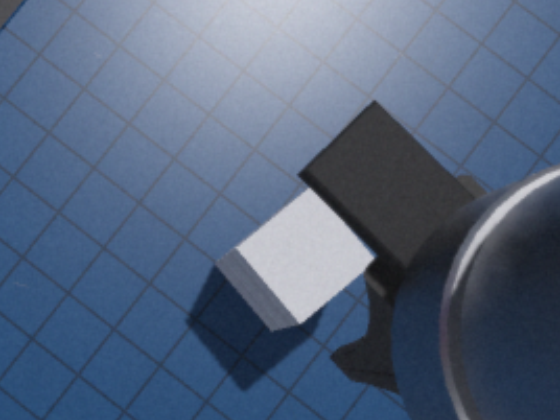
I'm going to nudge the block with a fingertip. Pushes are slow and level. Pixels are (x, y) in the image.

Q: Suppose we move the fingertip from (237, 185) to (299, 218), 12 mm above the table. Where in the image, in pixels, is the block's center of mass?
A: (290, 261)

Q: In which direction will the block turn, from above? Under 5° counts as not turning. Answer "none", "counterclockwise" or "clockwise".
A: clockwise
